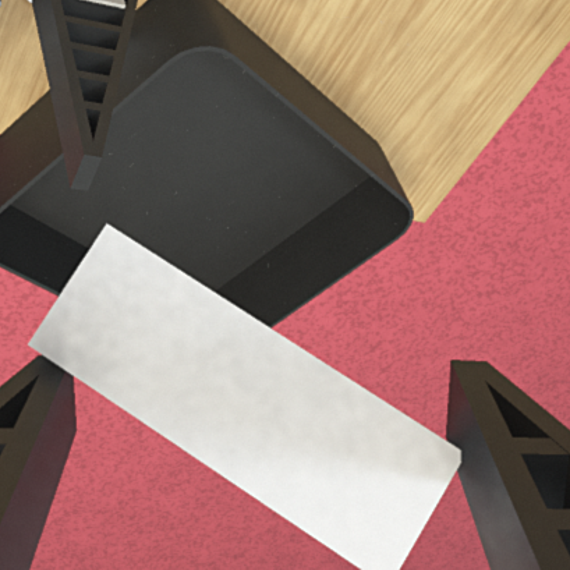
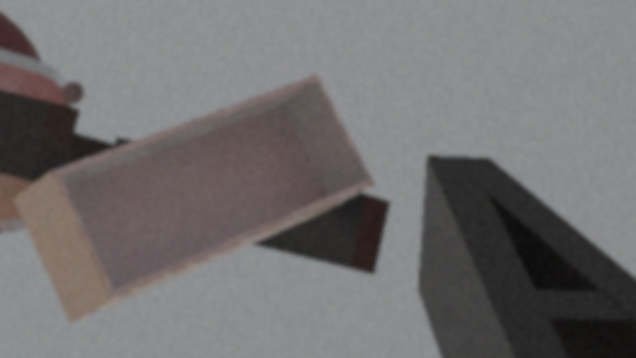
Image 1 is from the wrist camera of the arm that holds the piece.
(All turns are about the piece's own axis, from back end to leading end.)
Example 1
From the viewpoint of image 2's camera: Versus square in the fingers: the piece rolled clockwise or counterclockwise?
counterclockwise
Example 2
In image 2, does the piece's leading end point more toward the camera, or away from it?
toward
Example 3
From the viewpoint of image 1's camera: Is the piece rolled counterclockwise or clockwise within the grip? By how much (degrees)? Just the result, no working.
clockwise, 32°
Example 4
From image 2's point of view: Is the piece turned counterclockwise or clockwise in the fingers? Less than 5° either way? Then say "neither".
counterclockwise
